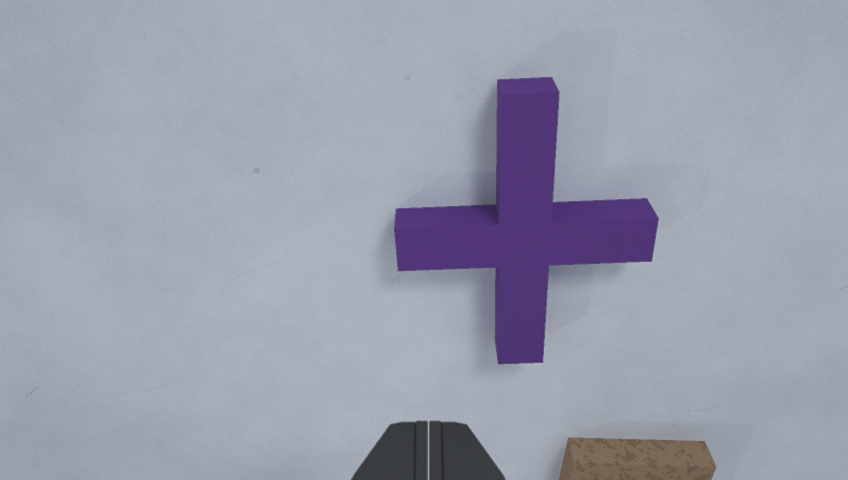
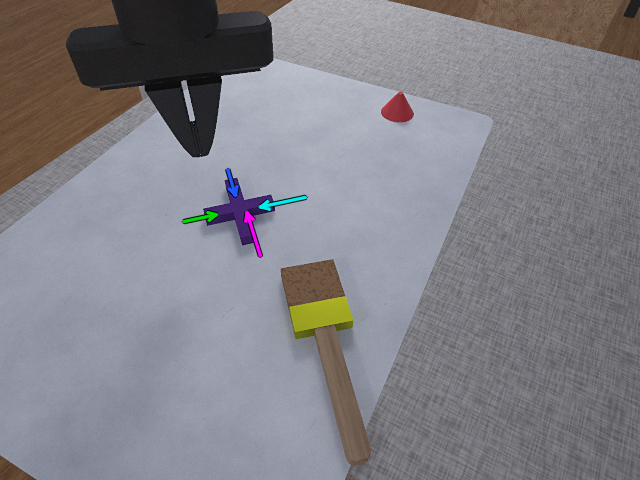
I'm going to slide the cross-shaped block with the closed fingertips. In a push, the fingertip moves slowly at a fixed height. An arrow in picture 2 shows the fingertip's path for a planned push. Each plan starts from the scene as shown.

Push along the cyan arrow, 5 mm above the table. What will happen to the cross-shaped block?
It slides along with almost no turn.

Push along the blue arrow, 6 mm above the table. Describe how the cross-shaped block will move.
It slides along with almost no turn.
